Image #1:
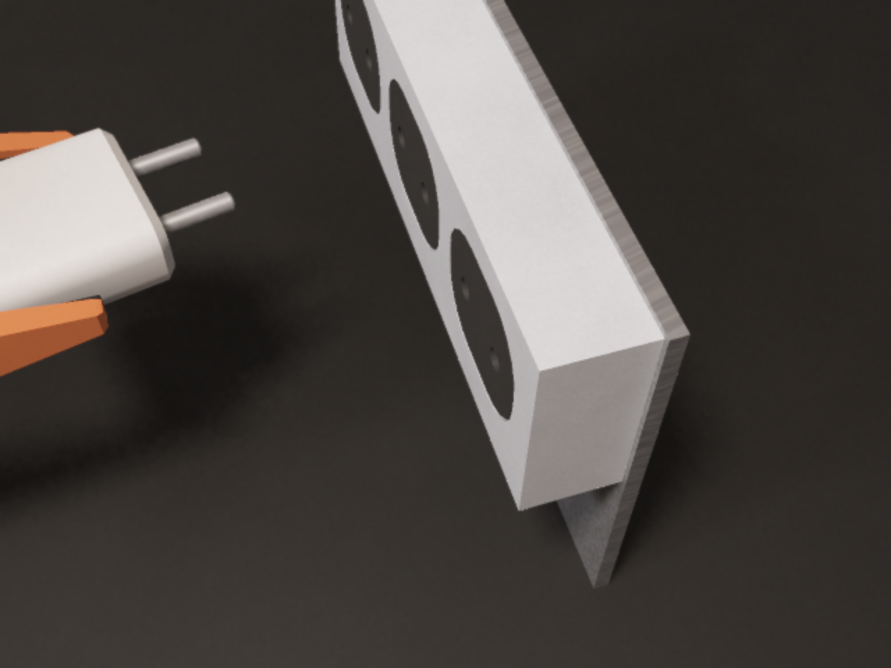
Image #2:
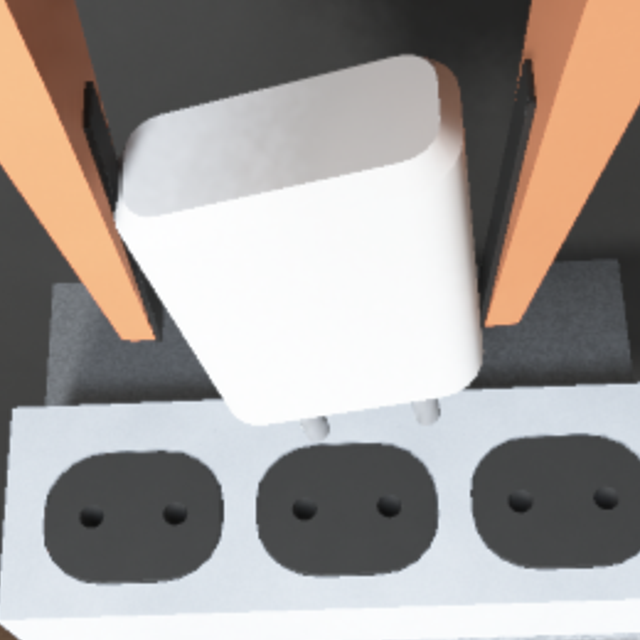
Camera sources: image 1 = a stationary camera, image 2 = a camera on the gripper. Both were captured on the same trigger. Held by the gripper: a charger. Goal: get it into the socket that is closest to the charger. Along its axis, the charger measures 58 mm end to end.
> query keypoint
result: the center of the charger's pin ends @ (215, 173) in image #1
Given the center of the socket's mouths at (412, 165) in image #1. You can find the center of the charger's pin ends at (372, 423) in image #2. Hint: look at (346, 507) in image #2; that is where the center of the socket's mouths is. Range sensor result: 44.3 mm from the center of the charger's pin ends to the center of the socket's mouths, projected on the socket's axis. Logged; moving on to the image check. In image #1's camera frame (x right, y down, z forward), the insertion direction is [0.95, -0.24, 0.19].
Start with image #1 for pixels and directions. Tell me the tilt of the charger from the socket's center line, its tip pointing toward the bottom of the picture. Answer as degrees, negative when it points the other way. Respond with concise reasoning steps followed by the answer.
Tip at (215, 173)
30 mm back along its center line: (83, 220)
If it were straight, that would be at (77, 202)
The difference has a component of 19.9 px toward the bottom of the picture
At about 4.74 px/mm, that's 19.9 / 4.74 = 4.2 mm
Its rear end leans asin(4.2 / 30) = 8° that way, so its tip points toward the top of the picture
Final answer: -8
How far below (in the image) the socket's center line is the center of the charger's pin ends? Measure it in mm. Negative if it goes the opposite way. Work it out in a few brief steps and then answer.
Tip at (215, 173), socket at (412, 165)
Gap along the axis ≈ 44.3 mm
Pushed straight in, it lands at (407, 132)
Its miss has a component of 33.0 px toward the top of the picture
Scale that way ≈ 4.4 px/mm
Offset = 33.0 / 4.4 = 7.5 mm
Final answer: -7.5
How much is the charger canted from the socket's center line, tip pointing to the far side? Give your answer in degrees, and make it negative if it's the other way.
9
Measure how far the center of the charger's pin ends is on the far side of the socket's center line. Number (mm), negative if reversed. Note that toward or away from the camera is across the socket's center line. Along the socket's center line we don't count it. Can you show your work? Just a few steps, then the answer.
Image #1: tip at (215, 173), socket at (412, 165)
Image #2: tip at (372, 423), socket at (346, 507)
Let g be the gap along the axis, d the offset away from image #1's camera, and s the offset downward in image #1
s ≈ -7.5 mm
In image #1 it looks 43.1 mm out along the axis: 0.98 g + 0.2 d = 43.1
In image #2 it looks 4.4 mm across the axis (right is positive): 0.69 d - 0.73 s = 4.4
Solving: g = 44.3 mm, d = -1.6 mm
Final answer: -1.6
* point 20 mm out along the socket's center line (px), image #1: (328, 183)
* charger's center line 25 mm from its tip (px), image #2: (341, 333)
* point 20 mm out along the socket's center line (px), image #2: (346, 462)
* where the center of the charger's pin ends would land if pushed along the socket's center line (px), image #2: (367, 533)
